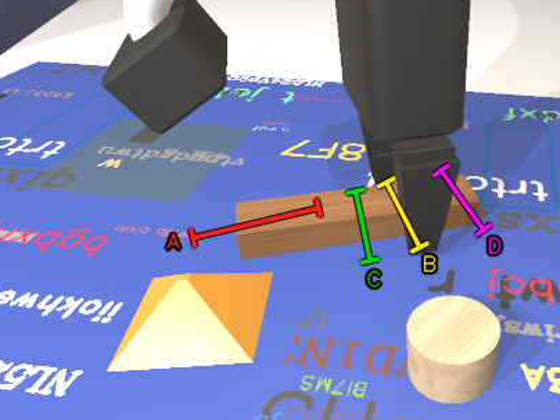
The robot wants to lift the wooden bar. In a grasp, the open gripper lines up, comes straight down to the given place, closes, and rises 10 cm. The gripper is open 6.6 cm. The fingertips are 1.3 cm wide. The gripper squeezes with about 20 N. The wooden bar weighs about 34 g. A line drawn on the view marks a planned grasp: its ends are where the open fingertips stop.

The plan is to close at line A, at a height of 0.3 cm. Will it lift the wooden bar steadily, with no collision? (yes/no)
no
